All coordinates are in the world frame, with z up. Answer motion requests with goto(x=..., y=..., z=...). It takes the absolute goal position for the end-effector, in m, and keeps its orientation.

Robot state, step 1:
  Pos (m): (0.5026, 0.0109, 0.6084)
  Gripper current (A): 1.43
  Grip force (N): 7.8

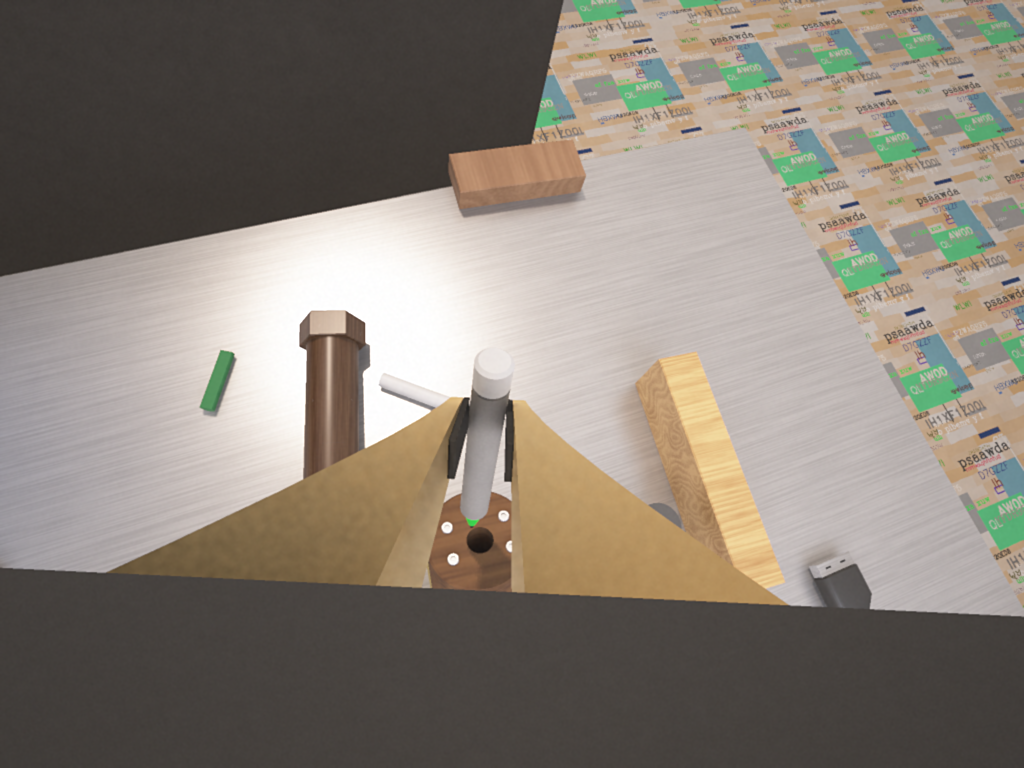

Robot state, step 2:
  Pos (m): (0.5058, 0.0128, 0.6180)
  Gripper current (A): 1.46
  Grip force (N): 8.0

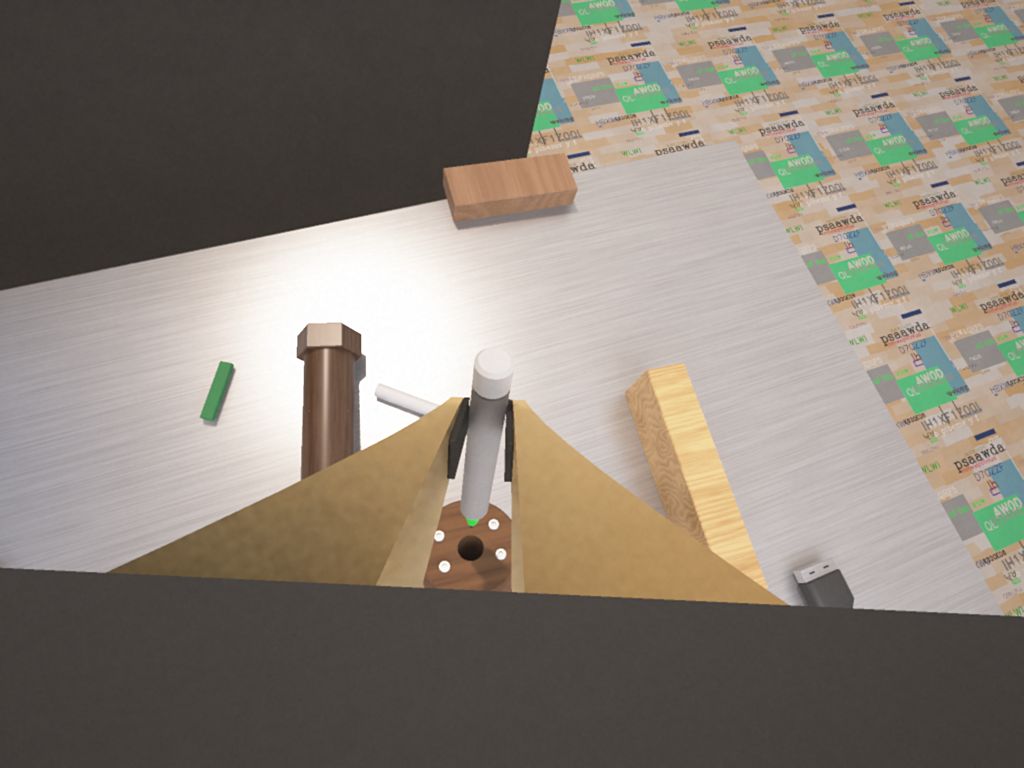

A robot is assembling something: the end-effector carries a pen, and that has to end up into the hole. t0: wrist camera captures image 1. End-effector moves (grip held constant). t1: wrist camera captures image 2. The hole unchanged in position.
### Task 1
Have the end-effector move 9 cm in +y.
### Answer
goto(x=0.5058, y=0.1028, z=0.6180)

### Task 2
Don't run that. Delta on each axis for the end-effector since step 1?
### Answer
(0.0032, 0.0019, 0.0096)
